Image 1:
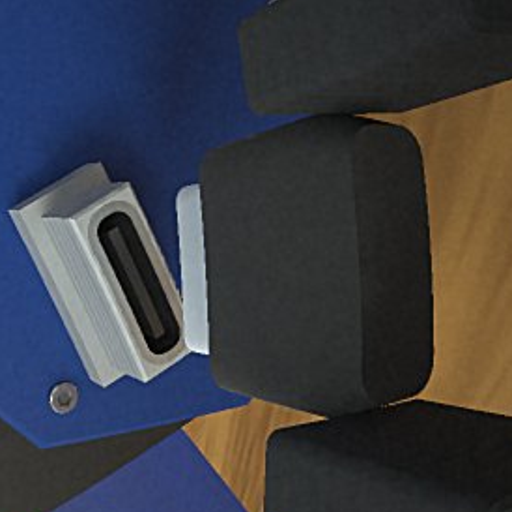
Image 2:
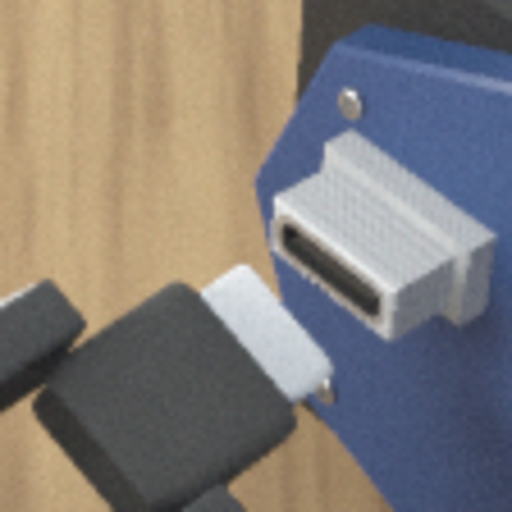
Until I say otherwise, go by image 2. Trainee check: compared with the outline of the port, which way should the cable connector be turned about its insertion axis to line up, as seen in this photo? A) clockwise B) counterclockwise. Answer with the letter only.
B

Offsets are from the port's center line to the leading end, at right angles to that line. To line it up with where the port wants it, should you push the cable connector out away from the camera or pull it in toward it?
Pull in

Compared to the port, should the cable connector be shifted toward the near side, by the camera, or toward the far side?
Toward the near side, 3 mm.

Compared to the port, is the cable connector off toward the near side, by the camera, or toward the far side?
Toward the far side, 3 mm.

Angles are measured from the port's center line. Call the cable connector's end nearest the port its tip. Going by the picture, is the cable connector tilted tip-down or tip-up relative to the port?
tip-up

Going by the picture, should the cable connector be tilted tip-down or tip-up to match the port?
tip-down

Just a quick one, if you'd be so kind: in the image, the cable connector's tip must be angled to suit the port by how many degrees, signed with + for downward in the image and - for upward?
+4.3°

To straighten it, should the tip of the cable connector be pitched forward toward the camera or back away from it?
The tip should be pitched forward toward the camera.

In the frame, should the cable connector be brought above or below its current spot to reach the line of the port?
Above

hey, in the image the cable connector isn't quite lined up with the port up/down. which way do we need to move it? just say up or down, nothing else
up

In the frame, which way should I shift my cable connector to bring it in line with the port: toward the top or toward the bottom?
top
